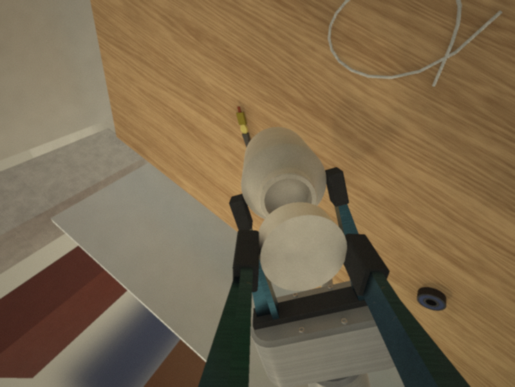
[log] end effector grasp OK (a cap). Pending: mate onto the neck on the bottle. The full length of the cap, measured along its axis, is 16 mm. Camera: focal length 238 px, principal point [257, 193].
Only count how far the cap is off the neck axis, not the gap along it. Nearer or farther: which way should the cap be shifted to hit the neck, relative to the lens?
Nearer
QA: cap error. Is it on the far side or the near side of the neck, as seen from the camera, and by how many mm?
Far side, 7 mm
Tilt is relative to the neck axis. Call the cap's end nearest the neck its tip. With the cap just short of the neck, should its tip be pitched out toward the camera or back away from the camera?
Out toward the camera
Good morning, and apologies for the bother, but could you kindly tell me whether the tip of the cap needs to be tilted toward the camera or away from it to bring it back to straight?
Toward
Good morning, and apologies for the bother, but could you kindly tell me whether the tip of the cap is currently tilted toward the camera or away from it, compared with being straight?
Away
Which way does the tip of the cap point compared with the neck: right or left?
Left
